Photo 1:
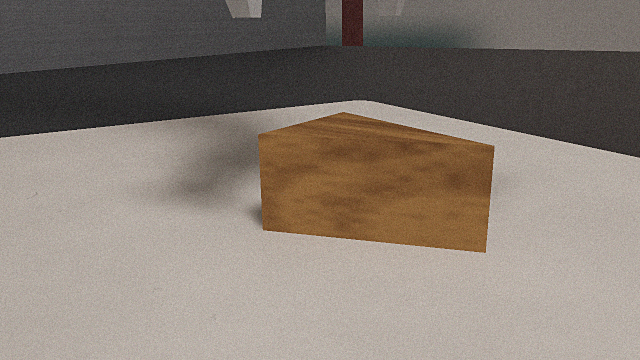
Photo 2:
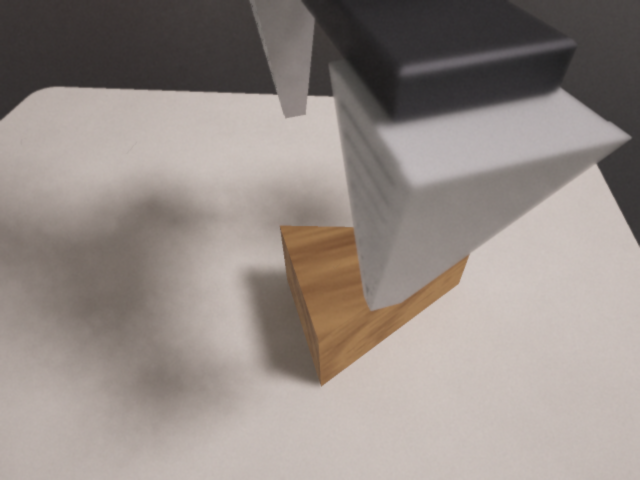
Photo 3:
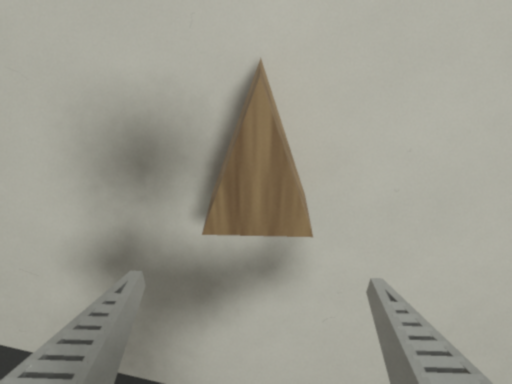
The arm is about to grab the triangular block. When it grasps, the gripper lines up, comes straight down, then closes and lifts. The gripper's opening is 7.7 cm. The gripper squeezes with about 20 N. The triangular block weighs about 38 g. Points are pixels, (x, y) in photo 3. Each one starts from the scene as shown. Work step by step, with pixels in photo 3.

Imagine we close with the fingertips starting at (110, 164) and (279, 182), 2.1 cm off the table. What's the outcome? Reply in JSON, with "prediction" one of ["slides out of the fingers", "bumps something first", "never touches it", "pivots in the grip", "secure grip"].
Way in: a finger hits the triangular block at (282, 191).
Answer: {"prediction": "bumps something first"}

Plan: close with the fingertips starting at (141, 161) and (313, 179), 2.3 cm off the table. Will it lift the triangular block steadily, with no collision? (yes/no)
Way in: clear.
The fingers overlap it by 1.2 cm from their tips.
Width at the pads: 3.4 cm
Once gripped, the pads press on it about 20° from head-on.
Weight: about 38 g
Center of mass: (258, 172), 0.3 cm horizontally from the middle of where it's gripped
The pads can hold that.
Answer: yes

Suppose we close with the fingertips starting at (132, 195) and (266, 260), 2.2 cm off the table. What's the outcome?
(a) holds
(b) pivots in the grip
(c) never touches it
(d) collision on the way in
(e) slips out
Way in: clear.
Between the pads: nothing. They close 0.4 cm to the side of it.
Answer: c

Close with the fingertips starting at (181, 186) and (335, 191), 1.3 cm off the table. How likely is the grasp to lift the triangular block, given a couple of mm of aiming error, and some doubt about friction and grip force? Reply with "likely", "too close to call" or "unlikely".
Way in: clear.
The fingers overlap it by 2.2 cm from their tips.
Width at the pads: 4.7 cm
Once gripped, the pads press on it about 20° from head-on.
Weight: about 38 g
Center of mass: (258, 172), 1.2 cm horizontally from the middle of where it's gripped
The pads can hold that.
Answer: likely

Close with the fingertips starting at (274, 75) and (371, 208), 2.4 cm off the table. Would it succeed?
Way in: a finger hits the triangular block at (262, 83).
Answer: No.
